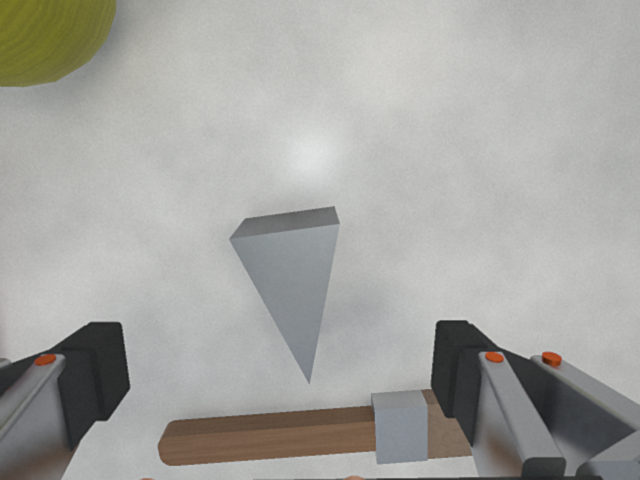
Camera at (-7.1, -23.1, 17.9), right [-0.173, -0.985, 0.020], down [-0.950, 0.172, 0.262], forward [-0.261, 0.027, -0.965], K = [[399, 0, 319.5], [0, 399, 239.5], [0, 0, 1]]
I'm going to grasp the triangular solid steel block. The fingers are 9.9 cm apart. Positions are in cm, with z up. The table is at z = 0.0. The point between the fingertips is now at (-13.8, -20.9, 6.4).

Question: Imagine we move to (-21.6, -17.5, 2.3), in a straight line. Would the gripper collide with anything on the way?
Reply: No.

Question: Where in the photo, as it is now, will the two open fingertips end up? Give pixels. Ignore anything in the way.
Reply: (145, 465) and (354, 463)

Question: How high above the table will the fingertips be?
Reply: 2.3 cm

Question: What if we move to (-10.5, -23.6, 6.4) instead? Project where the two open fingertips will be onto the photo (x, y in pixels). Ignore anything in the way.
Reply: (183, 242) and (512, 242)

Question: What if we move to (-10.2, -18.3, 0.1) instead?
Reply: (110, 220) and (328, 220)

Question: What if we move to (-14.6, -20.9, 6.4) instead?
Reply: (133, 375) and (434, 373)
